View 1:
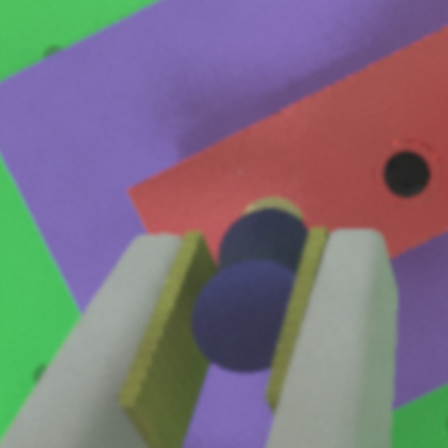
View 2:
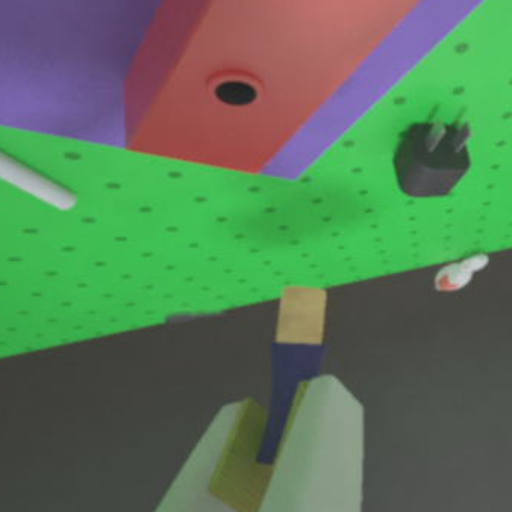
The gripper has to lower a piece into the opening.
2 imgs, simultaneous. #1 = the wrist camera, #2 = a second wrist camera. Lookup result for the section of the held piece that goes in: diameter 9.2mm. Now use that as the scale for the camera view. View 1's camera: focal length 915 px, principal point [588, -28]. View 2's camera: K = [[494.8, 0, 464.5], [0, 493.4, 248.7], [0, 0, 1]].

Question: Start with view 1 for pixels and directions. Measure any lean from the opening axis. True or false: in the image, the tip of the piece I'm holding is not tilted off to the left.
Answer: False
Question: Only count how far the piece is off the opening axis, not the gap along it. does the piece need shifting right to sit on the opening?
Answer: yes
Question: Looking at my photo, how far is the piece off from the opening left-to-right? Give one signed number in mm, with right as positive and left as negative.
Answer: -8.3 mm
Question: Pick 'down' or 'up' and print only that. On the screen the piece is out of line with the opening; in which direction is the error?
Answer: up
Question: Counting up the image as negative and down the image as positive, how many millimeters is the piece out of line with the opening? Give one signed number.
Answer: -4.2 mm
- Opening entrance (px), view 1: [406, 174]
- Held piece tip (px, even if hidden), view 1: [271, 229]
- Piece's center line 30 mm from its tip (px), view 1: [256, 300]
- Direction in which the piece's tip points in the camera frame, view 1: [-0.28, 0.01, 0.96]
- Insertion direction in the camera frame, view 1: [0.01, 0.00, 1.00]
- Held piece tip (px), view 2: [304, 289]
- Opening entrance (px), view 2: [236, 93]
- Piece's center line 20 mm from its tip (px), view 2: [294, 382]
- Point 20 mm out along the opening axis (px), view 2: [244, 162]
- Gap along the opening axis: 53.8 mm
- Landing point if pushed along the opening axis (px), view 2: [275, 90]
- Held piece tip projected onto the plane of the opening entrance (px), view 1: [365, 153]
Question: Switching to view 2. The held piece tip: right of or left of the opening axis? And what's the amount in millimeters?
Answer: Right, 9.2 mm
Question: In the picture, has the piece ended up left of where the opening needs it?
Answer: No
